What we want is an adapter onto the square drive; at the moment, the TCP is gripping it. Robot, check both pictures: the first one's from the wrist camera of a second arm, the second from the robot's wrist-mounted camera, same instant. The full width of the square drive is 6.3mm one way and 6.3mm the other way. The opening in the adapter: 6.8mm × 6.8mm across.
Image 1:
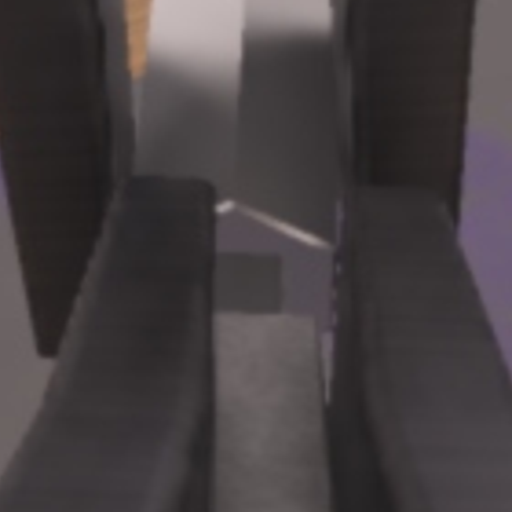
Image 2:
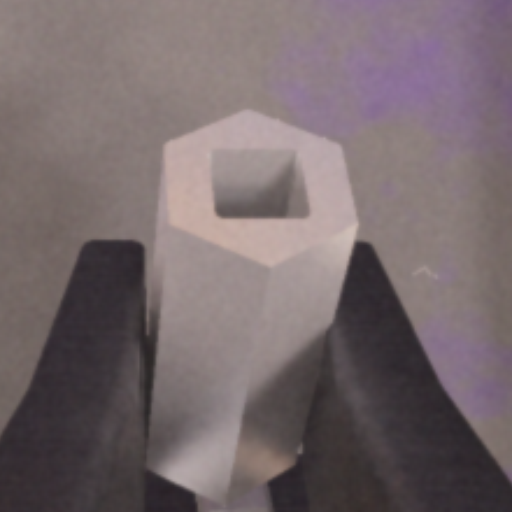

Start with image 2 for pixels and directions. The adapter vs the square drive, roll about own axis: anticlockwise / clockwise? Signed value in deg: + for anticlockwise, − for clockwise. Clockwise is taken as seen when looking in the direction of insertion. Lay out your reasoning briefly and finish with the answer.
Across its leading end, its midline runs from [143, 430] to [289, 427]
Matched to the square drive, that would run from [143, 431] to [289, 426]
So it's rolled about 1° clockwise
Final answer: -1
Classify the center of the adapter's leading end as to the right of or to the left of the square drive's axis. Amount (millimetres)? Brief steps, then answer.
Leading end at [217, 428], square drive at [235, 488]
Gap along the axis ≈ 7.2 mm
Pushed straight on, it lands at [215, 489]
Its miss has a component of 20.3 px to the left
Scale that way ≈ 10.84 px/mm
Offset = 20.3 / 10.84 = 1.9 mm
Final answer: 1.9 mm left
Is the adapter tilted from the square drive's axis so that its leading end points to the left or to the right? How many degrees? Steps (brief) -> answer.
Leading end at [217, 428]
30 mm back along its center line: [254, 205]
If it were straight, that would be at [226, 132]
The difference has a component of 30.3 px to the right
At about 13.25 px/mm, that's 30.3 / 13.25 = 2.3 mm
Its rear end leans asin(2.3 / 30) = 4° that way, so its leading end points to the left
Final answer: 4° left
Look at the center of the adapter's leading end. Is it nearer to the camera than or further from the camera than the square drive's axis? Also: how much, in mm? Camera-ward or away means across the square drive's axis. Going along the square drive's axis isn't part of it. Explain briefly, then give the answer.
Image 2: leading end at [217, 428], square drive at [235, 488]
Image 1: leading end at [230, 289], square drive at [262, 355]
Let g be the gap along the axis, d the offset away from image 2's camera, and s the offset to the right in image 2
s ≈ -1.9 mm
In image 2 it looks 4.9 mm out along the axis: 0.72 g + 0.7 d + 0.01 s = 4.9
In image 1 it looks 4.1 mm out along the axis: 0.54 g - 0.84 d + 0.06 s = 4.1
Solving: g = 7.2 mm, d = -0.4 mm
Final answer: 0.4 mm nearer
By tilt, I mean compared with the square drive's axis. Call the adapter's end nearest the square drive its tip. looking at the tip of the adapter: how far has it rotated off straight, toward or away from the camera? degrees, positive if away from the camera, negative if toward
+17°
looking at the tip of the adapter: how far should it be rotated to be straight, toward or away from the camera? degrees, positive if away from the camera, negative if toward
-17°
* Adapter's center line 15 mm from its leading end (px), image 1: [239, 124]
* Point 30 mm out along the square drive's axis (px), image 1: [254, 128]
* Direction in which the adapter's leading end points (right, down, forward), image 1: [-0.05, 0.59, -0.81]
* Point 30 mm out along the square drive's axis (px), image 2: [247, 209]
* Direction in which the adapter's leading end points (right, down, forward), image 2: [-0.09, 0.73, 0.68]
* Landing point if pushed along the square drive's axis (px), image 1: [230, 354]
